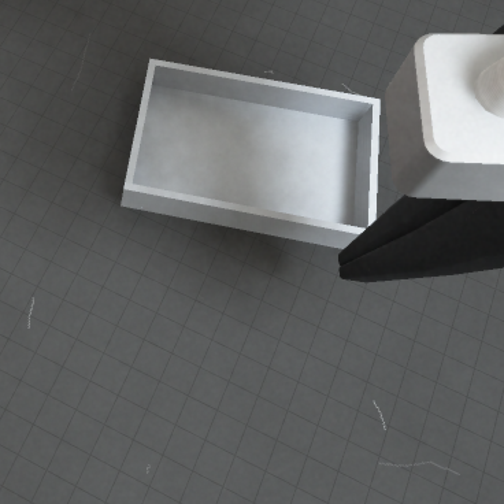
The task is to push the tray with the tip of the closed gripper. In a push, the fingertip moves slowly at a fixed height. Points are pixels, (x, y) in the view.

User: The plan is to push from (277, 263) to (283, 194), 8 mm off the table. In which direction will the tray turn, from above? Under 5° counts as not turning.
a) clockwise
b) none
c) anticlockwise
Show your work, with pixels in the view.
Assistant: In the view, it goes mostly up.
The center of mass is at (248, 156).
The push's line passes right of the center of mass.
Pushing up, right of the center of mass, turns it counterclockwise.
Answer: c
